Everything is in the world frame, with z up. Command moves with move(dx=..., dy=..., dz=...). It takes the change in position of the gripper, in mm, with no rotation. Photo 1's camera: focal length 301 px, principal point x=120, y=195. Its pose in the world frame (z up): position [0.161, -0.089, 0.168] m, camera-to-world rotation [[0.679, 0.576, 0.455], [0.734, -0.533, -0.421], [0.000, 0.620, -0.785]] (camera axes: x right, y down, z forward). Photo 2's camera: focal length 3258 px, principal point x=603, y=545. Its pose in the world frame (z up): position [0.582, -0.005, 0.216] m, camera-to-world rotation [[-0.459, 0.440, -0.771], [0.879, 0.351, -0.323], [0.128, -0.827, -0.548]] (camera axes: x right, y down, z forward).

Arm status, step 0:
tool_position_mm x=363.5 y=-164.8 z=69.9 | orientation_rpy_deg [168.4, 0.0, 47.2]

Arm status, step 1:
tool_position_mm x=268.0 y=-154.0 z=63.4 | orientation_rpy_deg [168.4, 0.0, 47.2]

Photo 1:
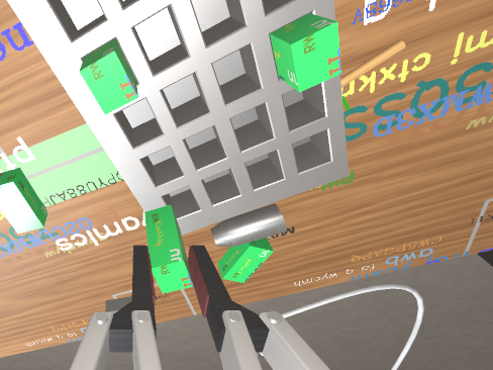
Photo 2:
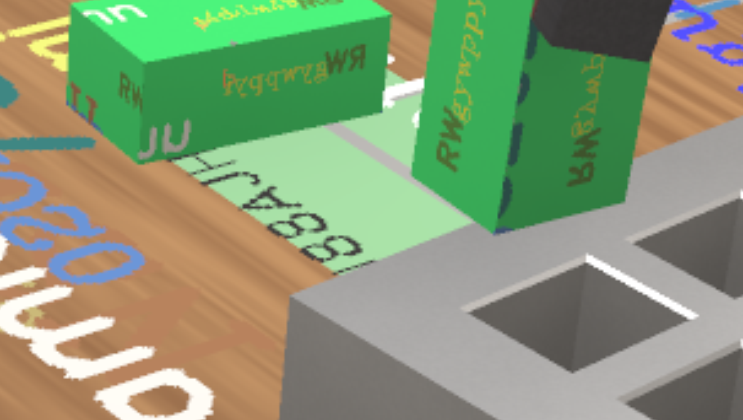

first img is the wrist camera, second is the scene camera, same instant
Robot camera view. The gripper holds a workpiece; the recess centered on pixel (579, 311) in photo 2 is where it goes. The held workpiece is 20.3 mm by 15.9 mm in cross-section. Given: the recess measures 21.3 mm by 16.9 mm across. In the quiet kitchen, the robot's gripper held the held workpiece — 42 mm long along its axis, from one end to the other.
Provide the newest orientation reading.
[168.4, 0.0, 47.2]
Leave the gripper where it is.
move(dx=0.0, dy=0.0, dz=0.0)
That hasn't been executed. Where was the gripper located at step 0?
x=363.5 y=-164.8 z=69.9
